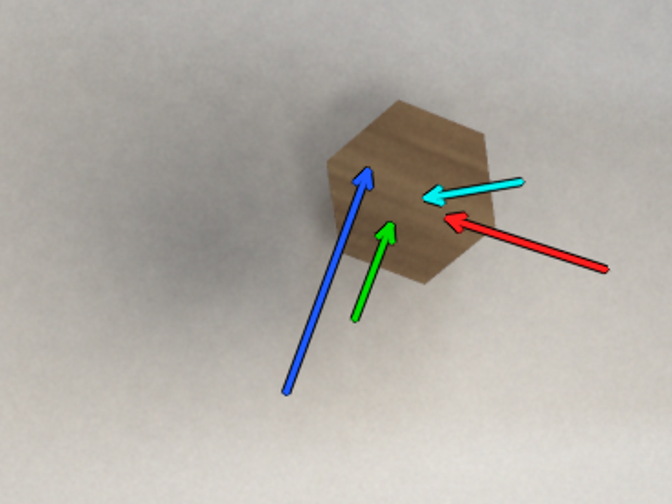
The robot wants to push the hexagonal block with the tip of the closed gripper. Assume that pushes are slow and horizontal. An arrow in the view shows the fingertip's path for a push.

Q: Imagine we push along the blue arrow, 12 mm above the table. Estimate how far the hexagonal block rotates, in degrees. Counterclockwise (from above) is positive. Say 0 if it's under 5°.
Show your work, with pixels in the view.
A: The push goes from (286, 392) to (367, 171).
In the view, it goes mostly up.
The center of mass is at (403, 199).
The push's line passes left of the center of mass.
Pushing up, left of the center of mass, turns it clockwise.
Answer: -39
